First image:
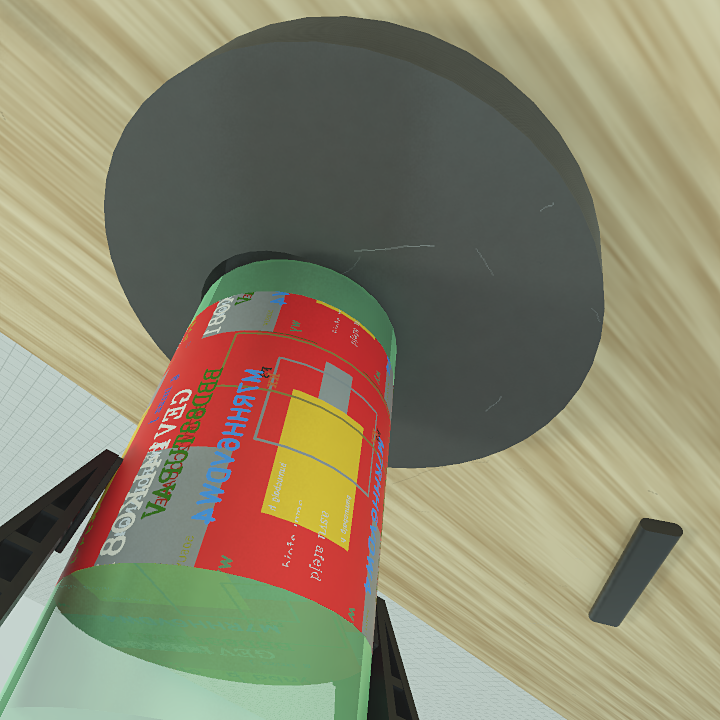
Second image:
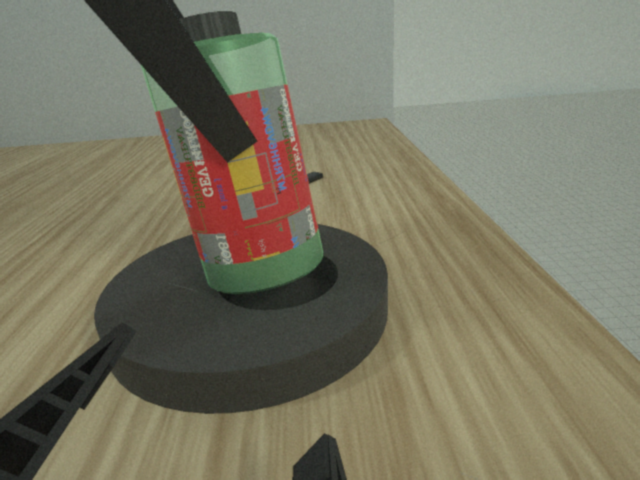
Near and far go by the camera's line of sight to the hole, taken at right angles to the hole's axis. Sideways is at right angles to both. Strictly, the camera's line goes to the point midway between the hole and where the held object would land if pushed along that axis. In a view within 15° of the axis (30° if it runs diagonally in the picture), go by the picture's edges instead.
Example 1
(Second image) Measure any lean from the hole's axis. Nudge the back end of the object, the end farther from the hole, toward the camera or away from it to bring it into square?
Toward the camera
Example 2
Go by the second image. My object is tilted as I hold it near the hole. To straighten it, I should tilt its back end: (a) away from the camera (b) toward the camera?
b
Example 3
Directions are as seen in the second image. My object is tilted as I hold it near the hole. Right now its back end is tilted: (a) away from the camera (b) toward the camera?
a
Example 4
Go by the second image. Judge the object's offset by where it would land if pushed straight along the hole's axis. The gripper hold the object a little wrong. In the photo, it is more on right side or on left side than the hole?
Left side
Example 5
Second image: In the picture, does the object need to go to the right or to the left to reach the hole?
It needs to go to the right.
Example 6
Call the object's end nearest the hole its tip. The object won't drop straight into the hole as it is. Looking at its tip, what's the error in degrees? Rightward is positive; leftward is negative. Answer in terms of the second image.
+7°
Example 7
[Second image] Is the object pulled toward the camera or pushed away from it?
pushed
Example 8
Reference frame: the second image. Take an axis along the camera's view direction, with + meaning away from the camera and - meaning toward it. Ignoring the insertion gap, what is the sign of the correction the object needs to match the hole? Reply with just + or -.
-
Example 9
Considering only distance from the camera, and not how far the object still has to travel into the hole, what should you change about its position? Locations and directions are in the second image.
Move it closer to the camera
